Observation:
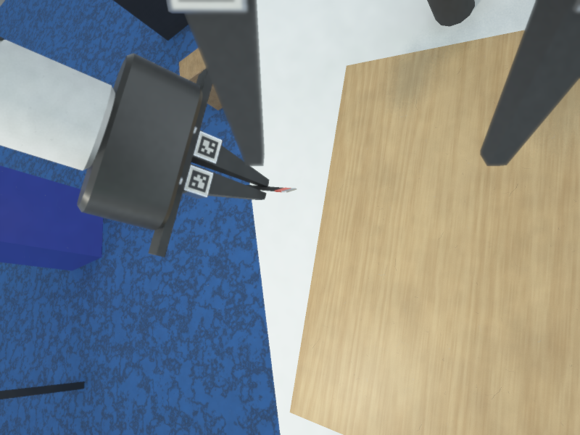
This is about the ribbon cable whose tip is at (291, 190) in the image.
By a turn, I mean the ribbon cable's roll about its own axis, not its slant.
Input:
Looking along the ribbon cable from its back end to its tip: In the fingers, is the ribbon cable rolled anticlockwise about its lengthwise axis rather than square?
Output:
no
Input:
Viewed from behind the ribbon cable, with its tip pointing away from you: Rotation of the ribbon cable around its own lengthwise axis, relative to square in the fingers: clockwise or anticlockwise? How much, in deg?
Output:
clockwise, 27°
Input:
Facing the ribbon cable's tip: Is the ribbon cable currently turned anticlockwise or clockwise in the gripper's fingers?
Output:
anticlockwise
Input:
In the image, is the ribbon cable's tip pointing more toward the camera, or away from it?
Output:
toward
